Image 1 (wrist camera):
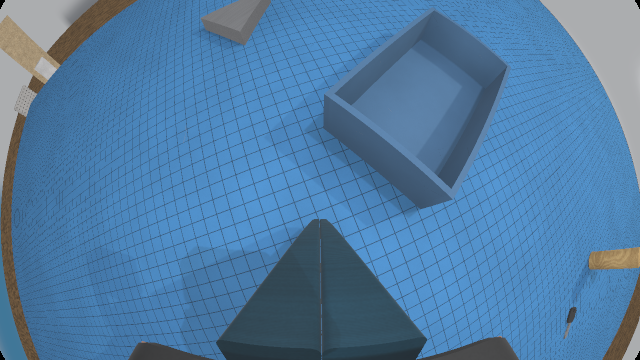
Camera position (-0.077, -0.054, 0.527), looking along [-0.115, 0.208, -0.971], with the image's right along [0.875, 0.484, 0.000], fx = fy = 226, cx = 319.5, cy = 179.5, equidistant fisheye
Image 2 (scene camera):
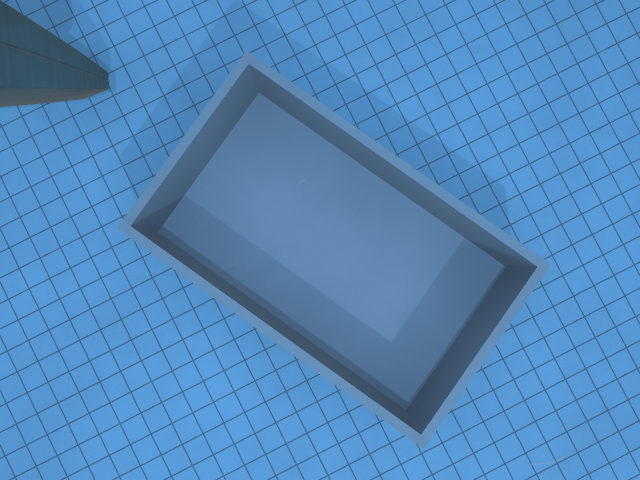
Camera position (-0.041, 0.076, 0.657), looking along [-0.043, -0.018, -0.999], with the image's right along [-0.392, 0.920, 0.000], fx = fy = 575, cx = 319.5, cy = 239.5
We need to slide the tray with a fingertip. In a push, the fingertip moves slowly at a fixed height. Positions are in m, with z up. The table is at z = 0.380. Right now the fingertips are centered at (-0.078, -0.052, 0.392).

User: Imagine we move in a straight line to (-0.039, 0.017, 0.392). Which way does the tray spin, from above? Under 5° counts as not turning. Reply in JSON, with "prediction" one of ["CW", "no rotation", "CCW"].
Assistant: {"prediction": "CCW"}
